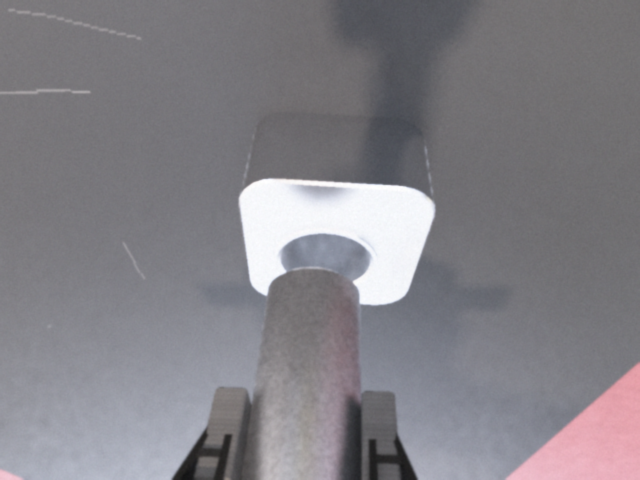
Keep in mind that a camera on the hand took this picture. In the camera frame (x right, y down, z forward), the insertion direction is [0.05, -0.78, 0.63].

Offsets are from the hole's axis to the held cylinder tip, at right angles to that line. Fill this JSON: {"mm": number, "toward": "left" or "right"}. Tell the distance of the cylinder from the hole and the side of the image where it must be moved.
{"mm": 3.0, "toward": "right"}
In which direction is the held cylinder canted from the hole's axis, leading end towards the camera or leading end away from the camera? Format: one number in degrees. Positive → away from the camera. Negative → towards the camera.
0.0
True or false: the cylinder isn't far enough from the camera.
True
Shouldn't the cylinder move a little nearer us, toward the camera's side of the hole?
No
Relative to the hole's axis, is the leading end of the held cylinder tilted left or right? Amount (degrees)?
0.0 degrees
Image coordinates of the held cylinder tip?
(314, 289)
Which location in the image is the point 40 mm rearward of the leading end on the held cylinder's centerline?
(304, 432)
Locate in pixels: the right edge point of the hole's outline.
(370, 266)
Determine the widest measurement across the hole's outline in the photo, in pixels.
91 px
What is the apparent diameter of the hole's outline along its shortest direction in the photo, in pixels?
53 px
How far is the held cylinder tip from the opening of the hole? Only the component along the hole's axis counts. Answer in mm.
21.8 mm
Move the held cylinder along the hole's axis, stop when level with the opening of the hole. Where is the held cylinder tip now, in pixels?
(317, 232)
